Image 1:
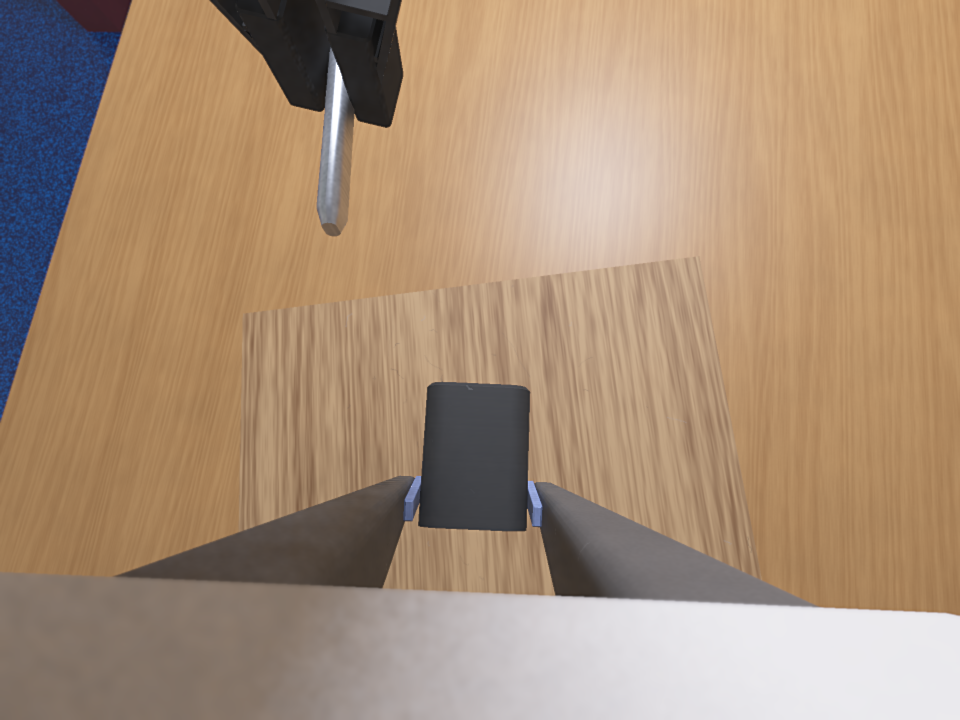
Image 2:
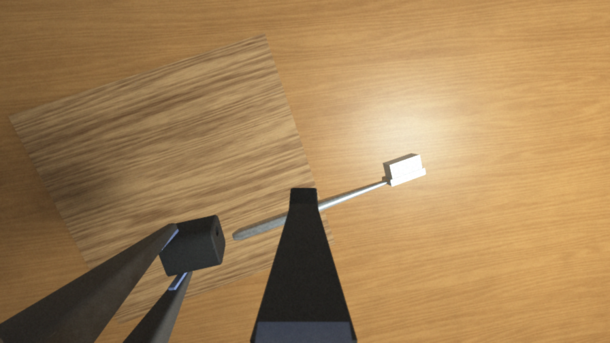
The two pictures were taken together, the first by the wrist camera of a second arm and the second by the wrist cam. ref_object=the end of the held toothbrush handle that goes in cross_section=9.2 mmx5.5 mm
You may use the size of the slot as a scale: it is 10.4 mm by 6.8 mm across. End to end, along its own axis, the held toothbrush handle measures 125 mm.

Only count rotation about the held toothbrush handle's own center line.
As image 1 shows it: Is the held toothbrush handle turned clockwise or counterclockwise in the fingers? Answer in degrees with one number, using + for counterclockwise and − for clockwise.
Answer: 12

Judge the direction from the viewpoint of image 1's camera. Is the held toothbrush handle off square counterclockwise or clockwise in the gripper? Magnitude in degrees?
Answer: Counterclockwise, 12°

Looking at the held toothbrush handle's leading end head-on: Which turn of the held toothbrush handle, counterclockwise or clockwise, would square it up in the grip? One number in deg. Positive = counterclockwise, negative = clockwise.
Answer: -12

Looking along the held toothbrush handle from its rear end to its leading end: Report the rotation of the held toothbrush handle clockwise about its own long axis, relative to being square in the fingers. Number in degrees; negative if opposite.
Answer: 12
